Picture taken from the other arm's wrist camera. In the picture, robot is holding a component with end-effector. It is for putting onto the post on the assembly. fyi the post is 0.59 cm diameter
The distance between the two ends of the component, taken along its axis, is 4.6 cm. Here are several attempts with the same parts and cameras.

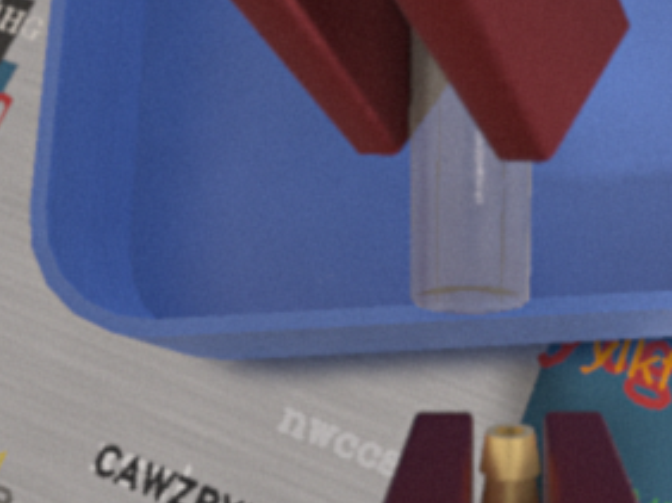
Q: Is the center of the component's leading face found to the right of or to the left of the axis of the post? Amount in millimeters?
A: 4 mm left
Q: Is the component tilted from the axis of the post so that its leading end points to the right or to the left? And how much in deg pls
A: 1 degree left
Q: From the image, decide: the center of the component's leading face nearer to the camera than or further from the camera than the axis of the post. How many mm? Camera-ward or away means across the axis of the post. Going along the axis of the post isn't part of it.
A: 0 mm
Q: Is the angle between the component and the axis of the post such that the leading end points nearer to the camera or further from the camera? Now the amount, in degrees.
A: 4 degrees further
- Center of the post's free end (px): [509, 430]
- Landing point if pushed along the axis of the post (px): [469, 429]
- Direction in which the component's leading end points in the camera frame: [-0.01, 1.00, 0.08]
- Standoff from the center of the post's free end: 12 mm

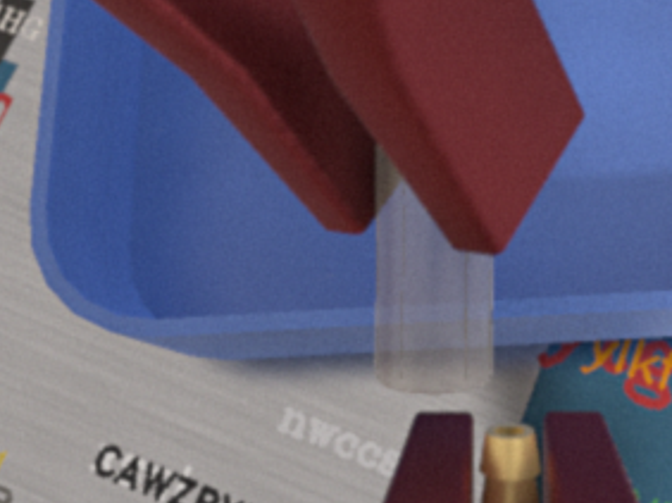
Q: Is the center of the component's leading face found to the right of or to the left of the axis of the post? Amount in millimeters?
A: 7 mm left
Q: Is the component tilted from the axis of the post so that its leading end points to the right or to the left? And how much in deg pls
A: 1 degree left
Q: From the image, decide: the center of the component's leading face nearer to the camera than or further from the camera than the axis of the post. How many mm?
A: 3 mm further
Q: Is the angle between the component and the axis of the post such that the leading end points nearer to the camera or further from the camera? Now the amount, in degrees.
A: 1 degree further
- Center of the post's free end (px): [509, 430]
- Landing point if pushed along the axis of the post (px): [433, 423]
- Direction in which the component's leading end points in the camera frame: [-0.02, 1.00, 0.02]
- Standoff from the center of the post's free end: 4 mm

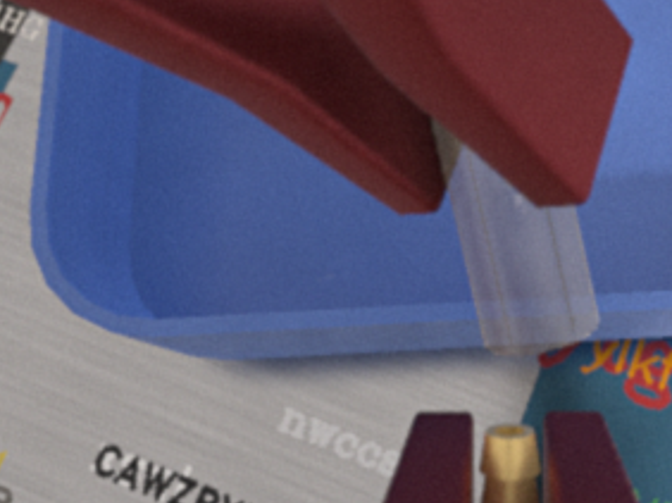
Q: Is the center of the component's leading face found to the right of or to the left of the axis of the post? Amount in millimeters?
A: 3 mm right
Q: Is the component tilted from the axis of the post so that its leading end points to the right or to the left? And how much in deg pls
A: 12 degrees right
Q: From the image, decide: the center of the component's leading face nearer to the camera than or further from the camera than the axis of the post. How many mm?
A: 1 mm further
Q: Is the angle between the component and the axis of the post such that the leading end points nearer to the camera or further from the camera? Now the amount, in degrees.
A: 6 degrees further
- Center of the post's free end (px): [509, 430]
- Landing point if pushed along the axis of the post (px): [542, 426]
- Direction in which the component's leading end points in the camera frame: [0.22, 0.97, 0.10]
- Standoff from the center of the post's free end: 9 mm

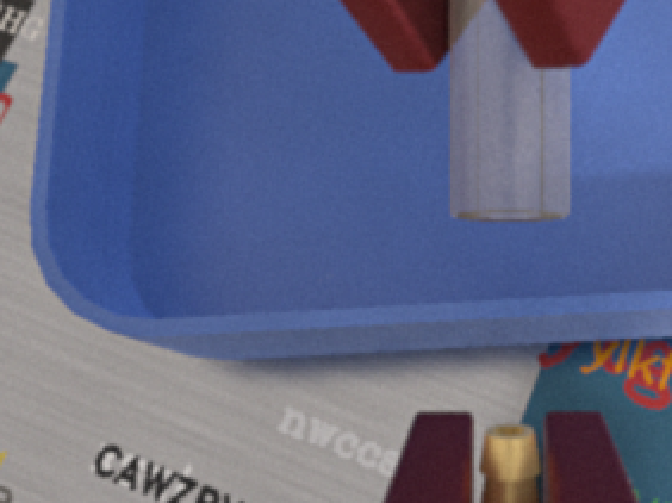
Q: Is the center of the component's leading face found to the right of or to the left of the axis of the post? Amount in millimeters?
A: 0 mm
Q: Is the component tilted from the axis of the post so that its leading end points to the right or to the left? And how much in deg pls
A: 0 degrees
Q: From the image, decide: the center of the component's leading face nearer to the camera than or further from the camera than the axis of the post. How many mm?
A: 0 mm
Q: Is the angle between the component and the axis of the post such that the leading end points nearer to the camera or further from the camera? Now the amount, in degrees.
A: 0 degrees
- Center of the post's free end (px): [509, 430]
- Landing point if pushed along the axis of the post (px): [509, 430]
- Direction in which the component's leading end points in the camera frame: [0.00, 1.00, 0.01]
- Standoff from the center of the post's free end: 20 mm

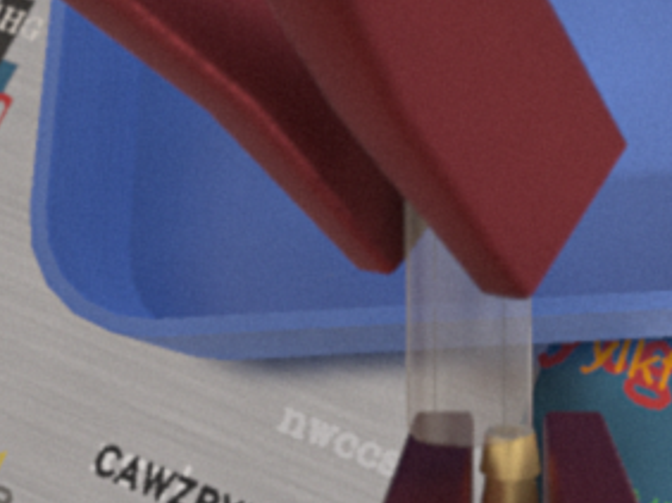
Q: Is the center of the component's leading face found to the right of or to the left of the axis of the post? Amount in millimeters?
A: 4 mm left
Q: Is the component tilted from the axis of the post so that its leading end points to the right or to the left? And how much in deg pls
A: 0 degrees
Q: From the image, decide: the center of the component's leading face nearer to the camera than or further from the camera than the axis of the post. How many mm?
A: 4 mm nearer
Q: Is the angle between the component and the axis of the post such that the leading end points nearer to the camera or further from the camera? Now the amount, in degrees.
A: 0 degrees
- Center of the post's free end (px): [509, 430]
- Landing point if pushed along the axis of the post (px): [469, 446]
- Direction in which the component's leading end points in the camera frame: [0.00, 1.00, 0.01]
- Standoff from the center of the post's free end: 2 mm

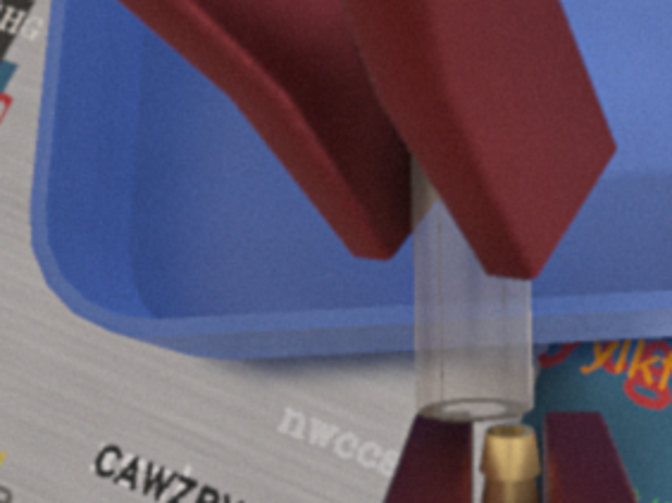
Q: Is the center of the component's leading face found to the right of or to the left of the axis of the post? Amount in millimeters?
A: 3 mm left
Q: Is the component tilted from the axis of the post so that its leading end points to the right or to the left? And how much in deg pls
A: 1 degree right
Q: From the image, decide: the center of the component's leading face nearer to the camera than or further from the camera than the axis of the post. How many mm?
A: 2 mm further
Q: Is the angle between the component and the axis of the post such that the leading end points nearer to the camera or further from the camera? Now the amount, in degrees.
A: 4 degrees nearer
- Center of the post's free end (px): [509, 430]
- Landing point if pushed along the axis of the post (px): [474, 424]
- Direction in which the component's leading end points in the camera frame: [0.02, 1.00, -0.07]
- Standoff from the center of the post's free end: 1 mm
